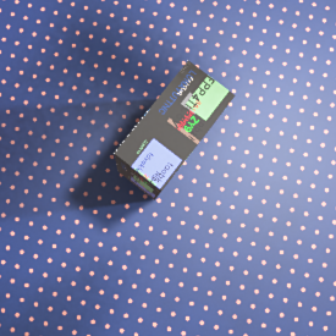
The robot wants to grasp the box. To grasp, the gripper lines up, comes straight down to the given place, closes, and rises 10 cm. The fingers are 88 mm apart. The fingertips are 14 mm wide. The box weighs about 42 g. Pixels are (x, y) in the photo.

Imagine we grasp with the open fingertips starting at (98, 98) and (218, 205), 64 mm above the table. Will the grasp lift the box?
Yes
